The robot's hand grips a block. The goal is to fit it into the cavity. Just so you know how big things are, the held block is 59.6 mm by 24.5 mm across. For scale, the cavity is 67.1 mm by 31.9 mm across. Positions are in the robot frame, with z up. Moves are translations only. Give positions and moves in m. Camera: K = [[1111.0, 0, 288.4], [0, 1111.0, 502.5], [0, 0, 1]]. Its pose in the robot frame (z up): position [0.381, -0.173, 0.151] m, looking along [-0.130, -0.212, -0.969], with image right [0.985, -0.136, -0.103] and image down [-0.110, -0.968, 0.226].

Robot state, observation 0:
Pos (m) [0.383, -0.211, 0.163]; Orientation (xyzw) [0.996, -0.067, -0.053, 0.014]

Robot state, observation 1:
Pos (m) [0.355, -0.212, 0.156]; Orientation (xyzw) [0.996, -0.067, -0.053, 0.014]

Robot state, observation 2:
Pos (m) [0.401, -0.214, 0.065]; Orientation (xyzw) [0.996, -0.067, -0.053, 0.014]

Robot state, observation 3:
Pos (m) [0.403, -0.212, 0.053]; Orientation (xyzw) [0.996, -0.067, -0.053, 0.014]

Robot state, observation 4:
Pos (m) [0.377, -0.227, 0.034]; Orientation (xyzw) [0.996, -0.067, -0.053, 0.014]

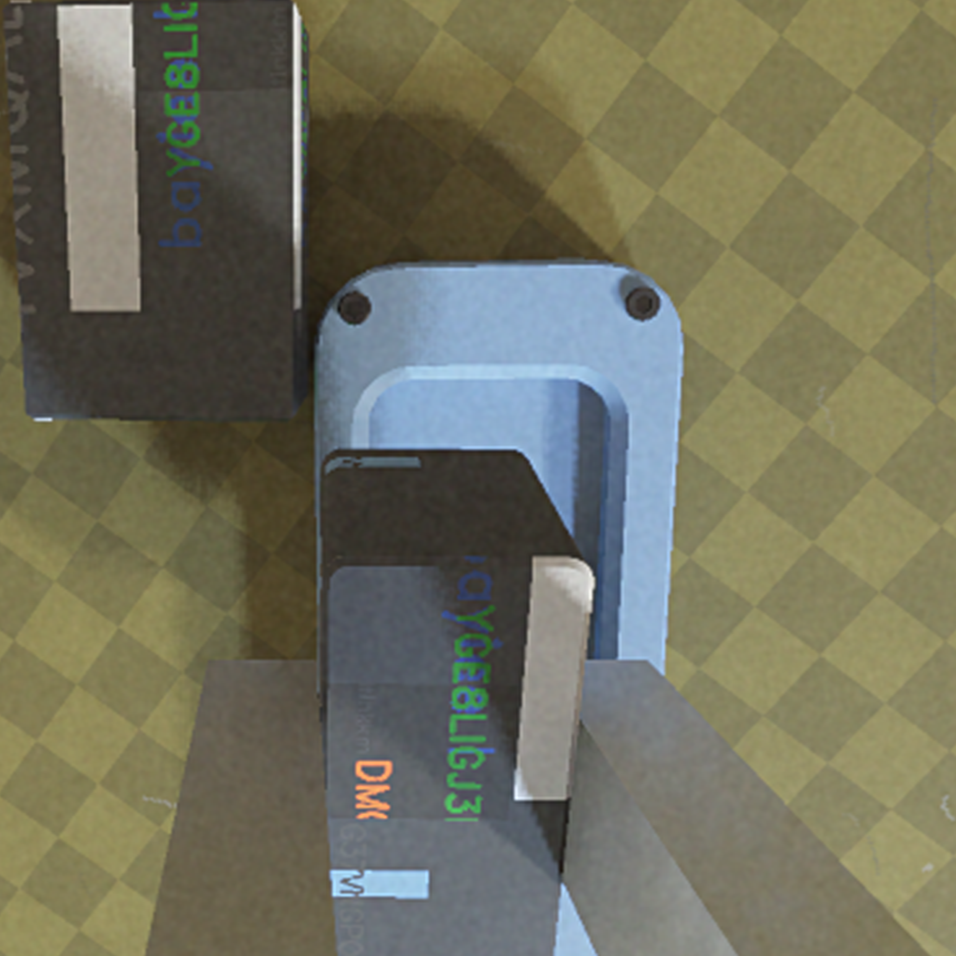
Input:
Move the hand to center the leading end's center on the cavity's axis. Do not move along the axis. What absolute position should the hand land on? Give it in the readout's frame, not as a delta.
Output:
[0.387, -0.227, 0.034]
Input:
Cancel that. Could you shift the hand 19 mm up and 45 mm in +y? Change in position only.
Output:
[0.000, 0.045, 0.019]
